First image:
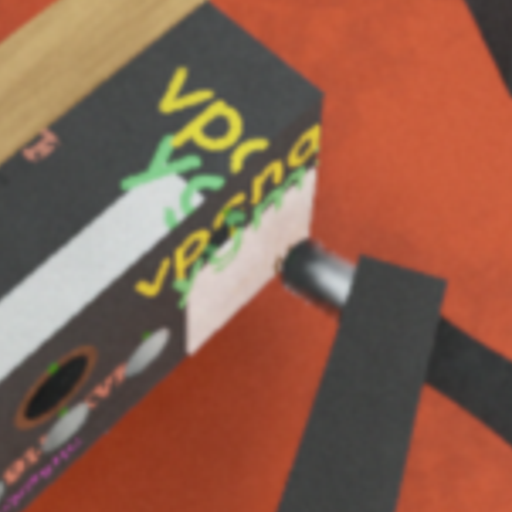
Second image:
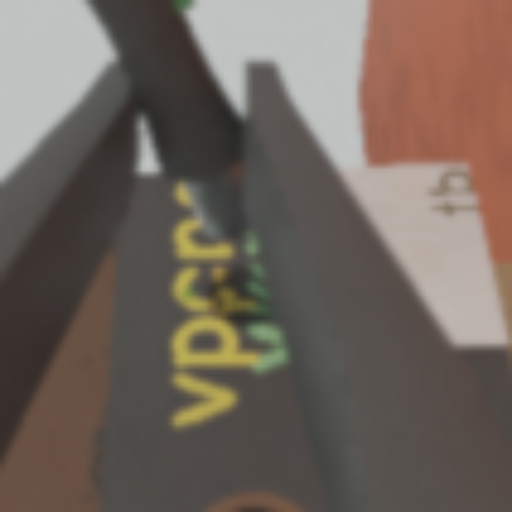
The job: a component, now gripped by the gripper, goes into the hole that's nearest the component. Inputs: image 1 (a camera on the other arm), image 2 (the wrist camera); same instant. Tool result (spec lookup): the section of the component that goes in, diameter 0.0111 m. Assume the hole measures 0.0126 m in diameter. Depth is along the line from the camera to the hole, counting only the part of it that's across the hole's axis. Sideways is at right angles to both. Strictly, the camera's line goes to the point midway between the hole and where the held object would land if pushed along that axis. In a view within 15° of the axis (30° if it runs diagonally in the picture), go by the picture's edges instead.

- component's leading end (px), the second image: (233, 214)
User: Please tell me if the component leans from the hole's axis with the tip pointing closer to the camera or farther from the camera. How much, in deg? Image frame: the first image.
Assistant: farther, 15 degrees
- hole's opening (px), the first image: (225, 234)
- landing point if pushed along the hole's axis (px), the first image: (243, 214)
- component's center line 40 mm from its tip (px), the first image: (465, 370)
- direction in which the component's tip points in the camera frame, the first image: [-0.69, -0.38, 0.62]
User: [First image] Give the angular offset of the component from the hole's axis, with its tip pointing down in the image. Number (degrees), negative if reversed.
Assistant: +7
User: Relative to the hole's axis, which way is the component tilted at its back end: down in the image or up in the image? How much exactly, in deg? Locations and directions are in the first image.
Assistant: up, 7 degrees
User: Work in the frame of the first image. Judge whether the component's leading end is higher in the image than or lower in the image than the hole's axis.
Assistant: higher
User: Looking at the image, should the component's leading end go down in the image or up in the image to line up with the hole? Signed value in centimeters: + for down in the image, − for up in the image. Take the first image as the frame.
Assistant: +0.5
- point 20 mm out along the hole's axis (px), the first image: (299, 301)
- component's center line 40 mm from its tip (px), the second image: (153, 39)
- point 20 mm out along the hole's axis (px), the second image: (245, 217)
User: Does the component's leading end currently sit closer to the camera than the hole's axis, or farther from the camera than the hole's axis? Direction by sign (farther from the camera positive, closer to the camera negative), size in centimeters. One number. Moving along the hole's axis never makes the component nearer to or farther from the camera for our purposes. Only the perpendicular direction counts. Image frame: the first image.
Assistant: 0.0
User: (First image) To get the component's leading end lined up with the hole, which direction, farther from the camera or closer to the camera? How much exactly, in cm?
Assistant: 0.0 cm
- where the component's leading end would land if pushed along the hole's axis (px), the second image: (234, 268)
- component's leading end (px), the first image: (297, 261)
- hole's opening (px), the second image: (246, 293)
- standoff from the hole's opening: 1.5 cm
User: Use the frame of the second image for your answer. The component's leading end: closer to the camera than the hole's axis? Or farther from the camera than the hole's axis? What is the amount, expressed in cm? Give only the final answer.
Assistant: farther, 0.5 cm
